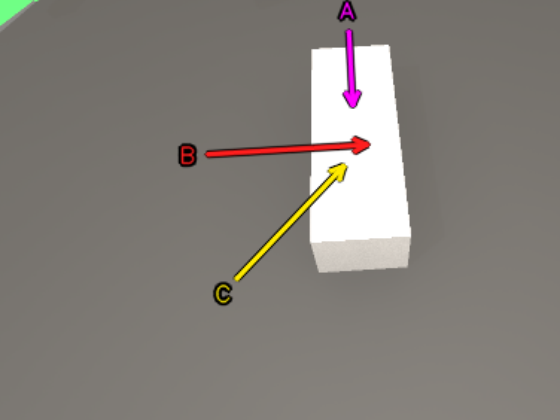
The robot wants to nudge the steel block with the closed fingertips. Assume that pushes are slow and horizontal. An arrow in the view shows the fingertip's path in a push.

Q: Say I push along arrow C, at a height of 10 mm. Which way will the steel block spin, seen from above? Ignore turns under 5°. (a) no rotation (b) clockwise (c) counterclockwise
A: c
